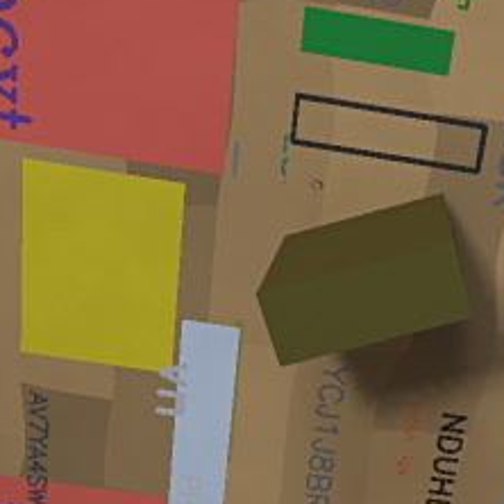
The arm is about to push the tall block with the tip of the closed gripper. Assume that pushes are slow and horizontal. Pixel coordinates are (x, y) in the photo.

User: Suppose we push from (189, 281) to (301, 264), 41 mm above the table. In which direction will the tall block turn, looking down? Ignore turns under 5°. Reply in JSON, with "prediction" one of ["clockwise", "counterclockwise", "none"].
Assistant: {"prediction": "clockwise"}
